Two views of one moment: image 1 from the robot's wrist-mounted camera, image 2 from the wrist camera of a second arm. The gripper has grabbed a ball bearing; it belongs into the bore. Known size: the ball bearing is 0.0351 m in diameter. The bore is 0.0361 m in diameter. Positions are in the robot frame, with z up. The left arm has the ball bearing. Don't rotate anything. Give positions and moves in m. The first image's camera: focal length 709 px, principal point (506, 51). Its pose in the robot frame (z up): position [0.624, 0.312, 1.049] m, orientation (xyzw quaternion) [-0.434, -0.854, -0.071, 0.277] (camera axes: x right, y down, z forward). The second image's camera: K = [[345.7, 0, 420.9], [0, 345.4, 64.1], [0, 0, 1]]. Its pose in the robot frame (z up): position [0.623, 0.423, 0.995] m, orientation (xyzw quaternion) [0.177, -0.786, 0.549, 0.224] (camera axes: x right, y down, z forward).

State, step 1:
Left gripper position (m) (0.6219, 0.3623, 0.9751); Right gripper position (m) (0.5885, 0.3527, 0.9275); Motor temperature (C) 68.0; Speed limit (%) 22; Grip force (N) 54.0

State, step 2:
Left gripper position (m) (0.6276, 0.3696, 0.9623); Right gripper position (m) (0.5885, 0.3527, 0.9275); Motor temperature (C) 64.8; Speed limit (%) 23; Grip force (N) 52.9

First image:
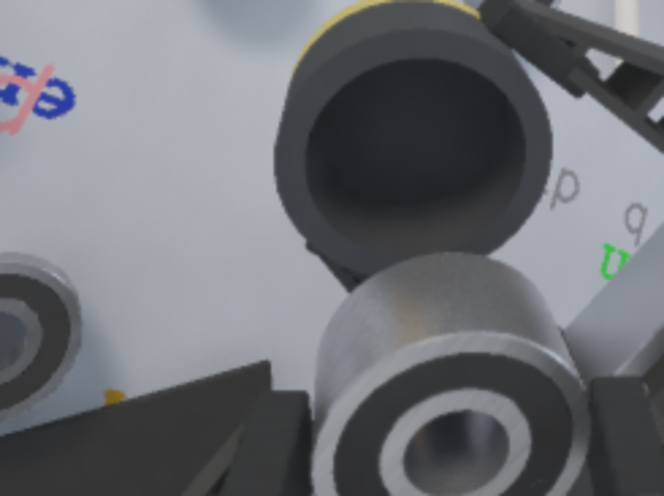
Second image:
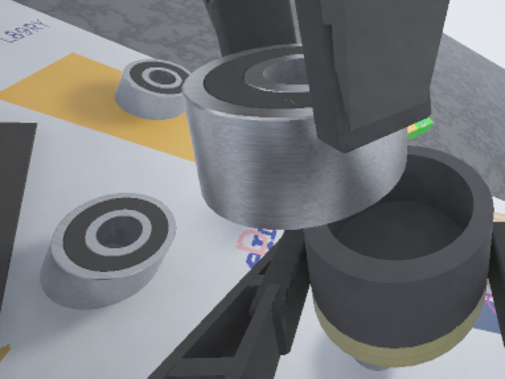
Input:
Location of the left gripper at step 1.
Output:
(0.6219, 0.3623, 0.9751)
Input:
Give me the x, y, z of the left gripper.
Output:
(0.6276, 0.3696, 0.9623)
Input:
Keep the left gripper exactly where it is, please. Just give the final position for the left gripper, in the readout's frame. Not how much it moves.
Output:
(0.6276, 0.3696, 0.9623)
